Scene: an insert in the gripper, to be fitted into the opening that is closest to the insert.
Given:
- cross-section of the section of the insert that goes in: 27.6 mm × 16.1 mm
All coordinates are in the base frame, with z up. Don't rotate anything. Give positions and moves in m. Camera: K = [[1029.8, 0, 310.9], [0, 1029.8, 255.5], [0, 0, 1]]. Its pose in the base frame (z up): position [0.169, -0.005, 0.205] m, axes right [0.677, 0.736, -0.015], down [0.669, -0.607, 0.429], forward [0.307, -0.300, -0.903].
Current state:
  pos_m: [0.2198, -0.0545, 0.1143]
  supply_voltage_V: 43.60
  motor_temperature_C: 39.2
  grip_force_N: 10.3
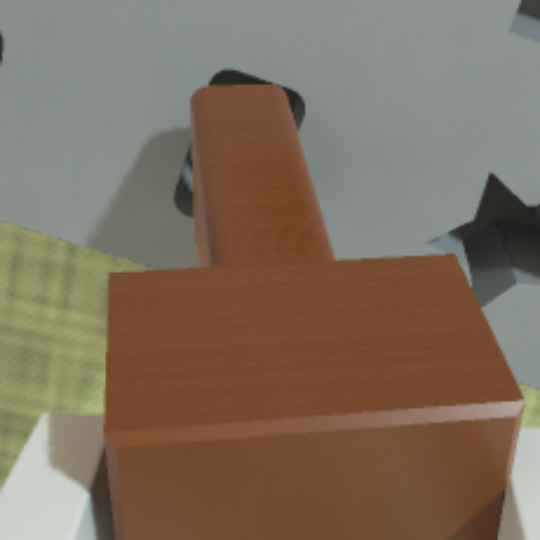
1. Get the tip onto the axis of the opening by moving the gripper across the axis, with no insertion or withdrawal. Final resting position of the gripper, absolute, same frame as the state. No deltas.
[0.2207, -0.0562, 0.1143]
